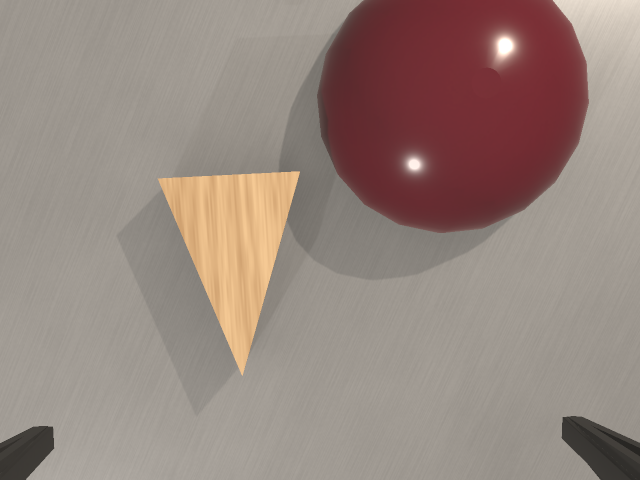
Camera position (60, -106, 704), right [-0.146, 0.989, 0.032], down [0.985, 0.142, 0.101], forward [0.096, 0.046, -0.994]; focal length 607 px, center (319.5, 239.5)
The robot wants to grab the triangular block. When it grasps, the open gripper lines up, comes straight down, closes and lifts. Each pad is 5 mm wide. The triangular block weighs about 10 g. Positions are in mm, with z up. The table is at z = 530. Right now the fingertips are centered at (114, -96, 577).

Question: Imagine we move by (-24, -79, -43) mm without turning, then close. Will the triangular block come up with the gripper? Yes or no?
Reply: No
